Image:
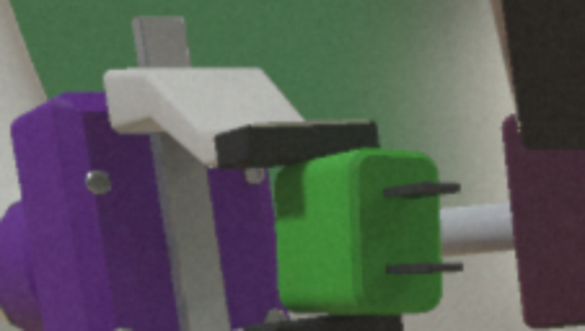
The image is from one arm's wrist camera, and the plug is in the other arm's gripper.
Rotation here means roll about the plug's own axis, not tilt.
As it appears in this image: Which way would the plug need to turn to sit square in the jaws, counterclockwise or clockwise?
Counterclockwise
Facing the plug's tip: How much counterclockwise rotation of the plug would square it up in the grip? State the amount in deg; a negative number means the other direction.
6
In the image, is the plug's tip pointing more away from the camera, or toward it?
Toward
